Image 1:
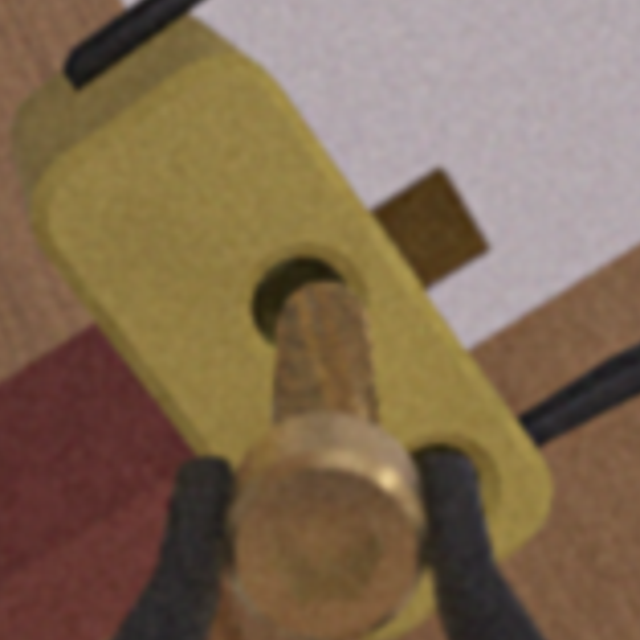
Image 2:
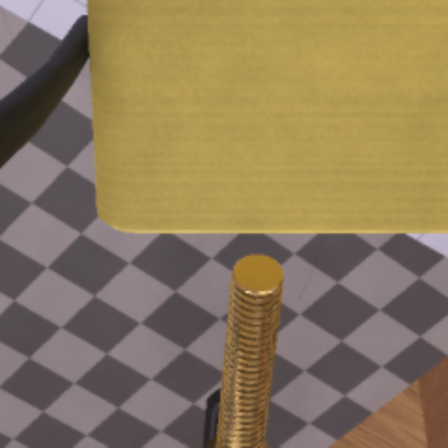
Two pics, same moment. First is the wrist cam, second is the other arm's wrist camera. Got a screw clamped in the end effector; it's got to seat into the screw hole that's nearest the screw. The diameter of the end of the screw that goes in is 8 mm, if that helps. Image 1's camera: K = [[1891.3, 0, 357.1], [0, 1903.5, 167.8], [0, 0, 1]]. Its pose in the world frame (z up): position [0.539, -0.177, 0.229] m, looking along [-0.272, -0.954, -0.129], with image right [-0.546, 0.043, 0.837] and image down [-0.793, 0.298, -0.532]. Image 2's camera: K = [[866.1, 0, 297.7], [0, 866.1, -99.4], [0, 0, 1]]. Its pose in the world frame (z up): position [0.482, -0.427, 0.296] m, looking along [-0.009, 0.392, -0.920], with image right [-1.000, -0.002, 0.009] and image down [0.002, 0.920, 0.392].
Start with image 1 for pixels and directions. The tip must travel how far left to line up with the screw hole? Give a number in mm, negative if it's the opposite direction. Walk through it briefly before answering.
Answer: Tip at (324, 326), screw hole at (304, 309)
Gap along the axis ≈ 11.5 mm
Pushed straight in, it lands at (298, 293)
Its miss has a component of 5.4 px left
Scale that way ≈ 10.87 px/mm
Offset = 5.4 / 10.87 = 0.5 mm
Answer: -0.5
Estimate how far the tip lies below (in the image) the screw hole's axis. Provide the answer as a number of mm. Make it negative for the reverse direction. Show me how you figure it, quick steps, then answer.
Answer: Tip at (324, 326), screw hole at (304, 309)
Gap along the axis ≈ 11.5 mm
Pushed straight in, it lands at (298, 293)
Its miss has a component of 16.4 px up in the image
Scale that way ≈ 10.79 px/mm
Offset = 16.4 / 10.79 = 1.5 mm
Answer: -1.5
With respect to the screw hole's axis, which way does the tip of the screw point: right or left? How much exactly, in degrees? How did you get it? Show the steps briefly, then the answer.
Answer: Tip at (324, 326)
30 mm back along its center line: (325, 448)
If it were straight, that would be at (411, 438)
The difference has a component of 84.3 px left
At about 14.13 px/mm, that's 84.3 / 14.13 = 6.0 mm
Its back end leans asin(6.0 / 30) = 12° that way, so its tip points right
Answer: Right, 12 degrees
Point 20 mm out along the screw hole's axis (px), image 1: (351, 371)
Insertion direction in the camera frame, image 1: [-0.22, -0.18, 0.96]
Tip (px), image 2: (258, 272)
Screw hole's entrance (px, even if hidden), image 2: (268, 199)
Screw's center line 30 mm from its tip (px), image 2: (242, 417)
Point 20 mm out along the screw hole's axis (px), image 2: (269, 321)
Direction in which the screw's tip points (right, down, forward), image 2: [0.10, -0.93, -0.35]
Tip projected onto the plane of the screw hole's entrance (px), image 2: (257, 201)
